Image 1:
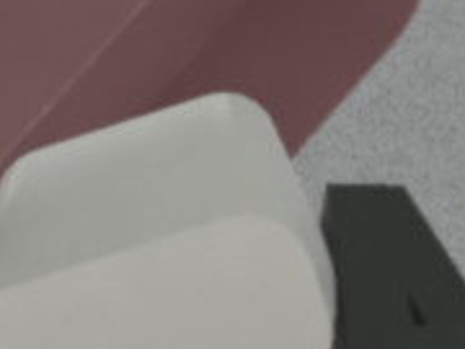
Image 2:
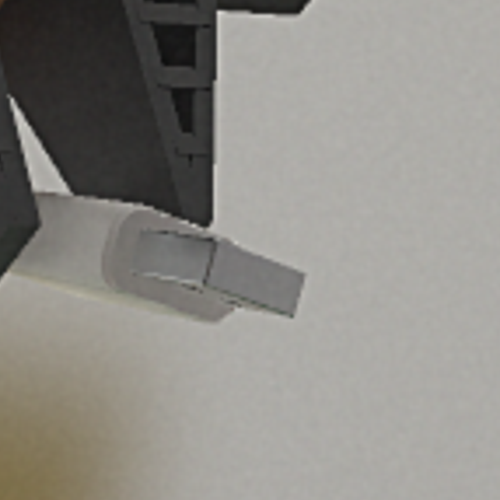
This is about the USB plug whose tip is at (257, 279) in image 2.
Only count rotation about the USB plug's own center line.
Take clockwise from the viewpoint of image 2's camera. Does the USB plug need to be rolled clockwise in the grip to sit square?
no
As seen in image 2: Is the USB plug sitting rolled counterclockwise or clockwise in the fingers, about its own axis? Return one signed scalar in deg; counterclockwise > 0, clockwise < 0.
-18
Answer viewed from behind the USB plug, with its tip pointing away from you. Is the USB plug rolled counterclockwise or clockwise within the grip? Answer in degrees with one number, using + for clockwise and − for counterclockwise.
-18
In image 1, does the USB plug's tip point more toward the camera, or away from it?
away
